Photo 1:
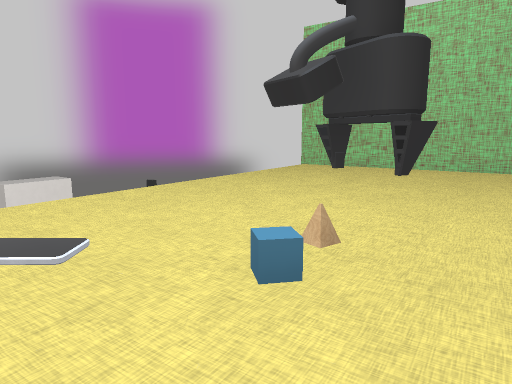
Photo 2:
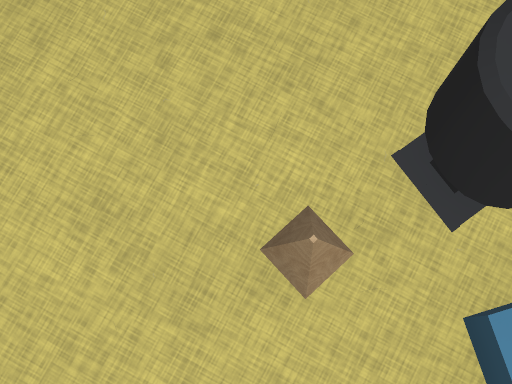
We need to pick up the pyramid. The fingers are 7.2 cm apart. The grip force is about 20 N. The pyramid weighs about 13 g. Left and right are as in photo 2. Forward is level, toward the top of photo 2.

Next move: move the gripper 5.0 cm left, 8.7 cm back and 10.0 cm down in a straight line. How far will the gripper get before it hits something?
About 13.3 cm
